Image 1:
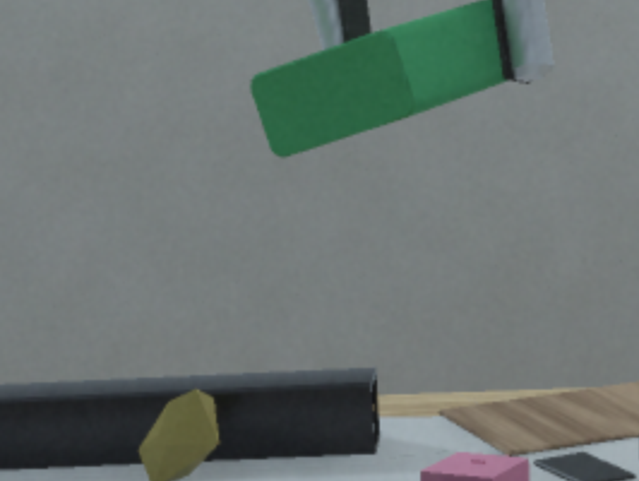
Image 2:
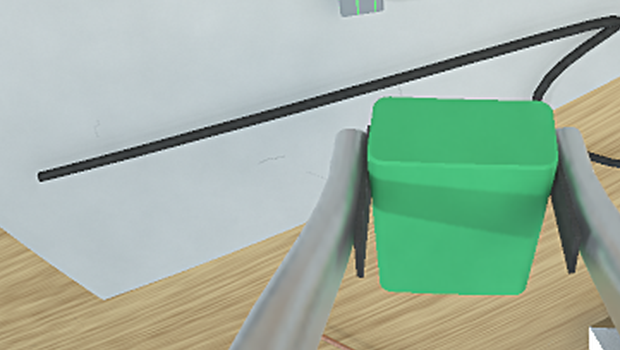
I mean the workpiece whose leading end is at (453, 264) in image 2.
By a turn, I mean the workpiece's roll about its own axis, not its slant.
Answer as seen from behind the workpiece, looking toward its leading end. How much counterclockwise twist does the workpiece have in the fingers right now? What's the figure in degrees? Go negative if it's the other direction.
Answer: -3

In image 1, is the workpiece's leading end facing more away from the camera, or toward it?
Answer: toward

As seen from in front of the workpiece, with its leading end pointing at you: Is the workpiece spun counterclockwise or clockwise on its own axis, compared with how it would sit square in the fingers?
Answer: counterclockwise

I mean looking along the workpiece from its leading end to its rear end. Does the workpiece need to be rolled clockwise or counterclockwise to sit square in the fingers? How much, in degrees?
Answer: clockwise, 3 degrees

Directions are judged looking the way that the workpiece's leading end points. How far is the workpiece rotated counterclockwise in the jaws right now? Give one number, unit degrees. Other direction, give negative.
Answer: -3
